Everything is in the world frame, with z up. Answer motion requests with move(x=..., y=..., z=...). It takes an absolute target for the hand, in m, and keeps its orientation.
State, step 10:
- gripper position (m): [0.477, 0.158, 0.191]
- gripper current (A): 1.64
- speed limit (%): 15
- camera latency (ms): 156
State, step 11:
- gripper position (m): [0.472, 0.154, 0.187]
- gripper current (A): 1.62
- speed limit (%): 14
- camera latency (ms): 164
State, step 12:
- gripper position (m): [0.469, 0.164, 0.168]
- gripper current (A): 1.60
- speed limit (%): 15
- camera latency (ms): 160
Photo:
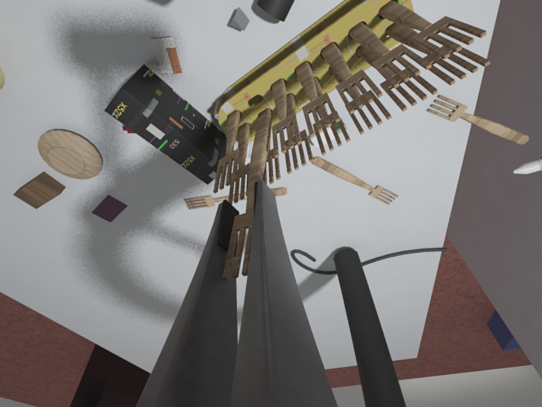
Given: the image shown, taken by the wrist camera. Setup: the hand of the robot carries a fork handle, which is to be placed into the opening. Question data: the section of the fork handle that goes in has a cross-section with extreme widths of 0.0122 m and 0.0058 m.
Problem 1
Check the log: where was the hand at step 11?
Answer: [0.472, 0.154, 0.187]
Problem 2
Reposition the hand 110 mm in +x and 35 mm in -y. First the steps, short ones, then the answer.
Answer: Now at [0.469, 0.164, 0.168]
Move by [0.110, -0.035, 0.000]
x: 0.469 + 0.110 = 0.579
y: 0.164 - 0.035 = 0.129
z: 0.168 + 0.000 = 0.168
Final answer: move(x=0.579, y=0.129, z=0.168)
